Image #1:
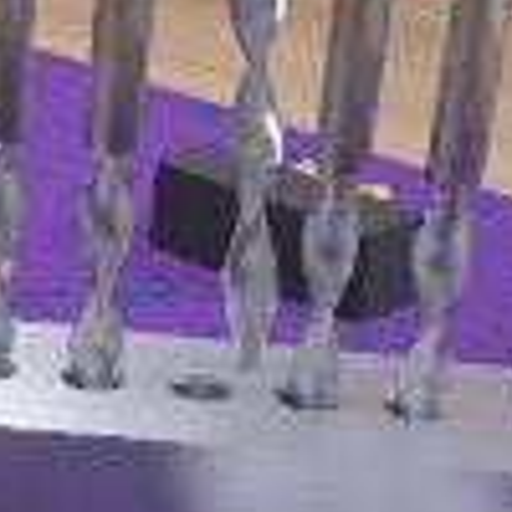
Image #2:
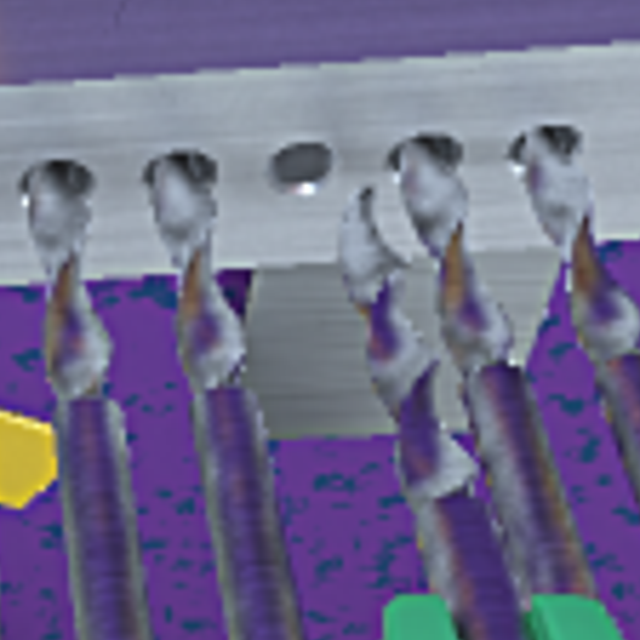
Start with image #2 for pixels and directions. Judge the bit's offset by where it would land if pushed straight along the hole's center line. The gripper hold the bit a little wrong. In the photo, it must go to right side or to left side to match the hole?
Left side
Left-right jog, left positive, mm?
3.5 mm
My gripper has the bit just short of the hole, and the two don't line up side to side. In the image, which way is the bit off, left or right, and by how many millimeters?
Right, 3.5 mm
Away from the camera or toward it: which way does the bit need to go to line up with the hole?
toward
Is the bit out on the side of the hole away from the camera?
Yes
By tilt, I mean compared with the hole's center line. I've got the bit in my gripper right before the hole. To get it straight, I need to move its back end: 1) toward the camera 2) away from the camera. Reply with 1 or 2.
2
